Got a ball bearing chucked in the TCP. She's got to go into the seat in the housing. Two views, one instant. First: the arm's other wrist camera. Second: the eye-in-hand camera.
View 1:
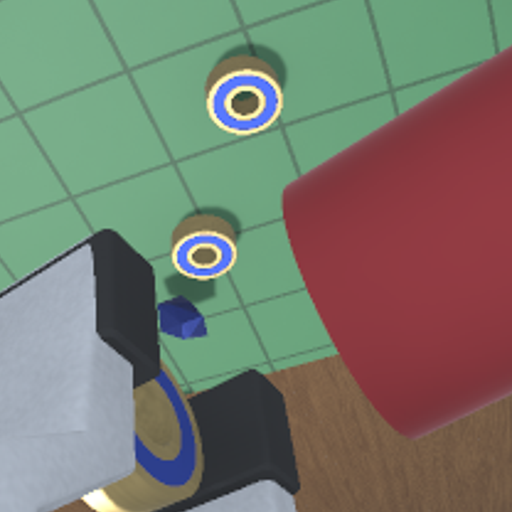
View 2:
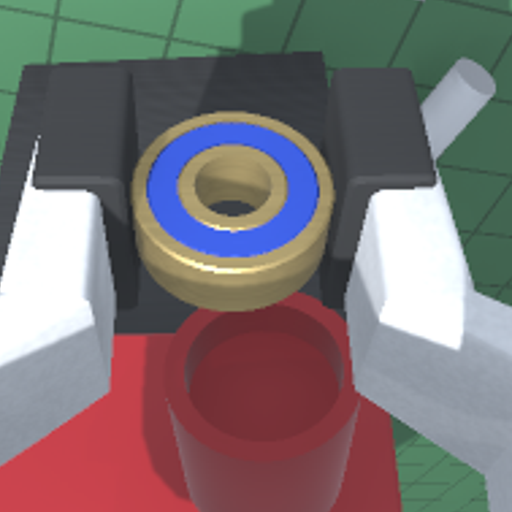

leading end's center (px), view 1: [153, 414]
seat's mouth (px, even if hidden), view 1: [360, 307]
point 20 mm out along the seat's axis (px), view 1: [189, 394]
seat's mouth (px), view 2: [264, 369]
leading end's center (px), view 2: [231, 228]
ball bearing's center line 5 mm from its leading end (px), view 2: [232, 201]
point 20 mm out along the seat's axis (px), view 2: [263, 287]
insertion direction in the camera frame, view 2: [0.06, 0.76, 0.64]
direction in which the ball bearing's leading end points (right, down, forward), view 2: [0.00, 0.74, 0.68]
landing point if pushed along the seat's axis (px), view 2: [238, 352]
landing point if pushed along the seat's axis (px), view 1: [370, 303]
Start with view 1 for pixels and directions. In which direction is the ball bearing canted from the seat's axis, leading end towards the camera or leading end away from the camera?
away
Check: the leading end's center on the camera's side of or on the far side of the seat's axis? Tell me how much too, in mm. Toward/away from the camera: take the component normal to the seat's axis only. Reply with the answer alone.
far side, 4.3 mm
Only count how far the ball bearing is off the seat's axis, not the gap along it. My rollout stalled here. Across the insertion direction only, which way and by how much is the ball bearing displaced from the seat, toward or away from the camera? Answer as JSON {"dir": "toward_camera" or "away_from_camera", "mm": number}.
{"dir": "away_from_camera", "mm": 4.3}
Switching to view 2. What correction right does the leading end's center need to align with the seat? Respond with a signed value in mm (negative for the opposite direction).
3.3
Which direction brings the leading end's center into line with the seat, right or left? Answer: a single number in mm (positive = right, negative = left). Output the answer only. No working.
3.3
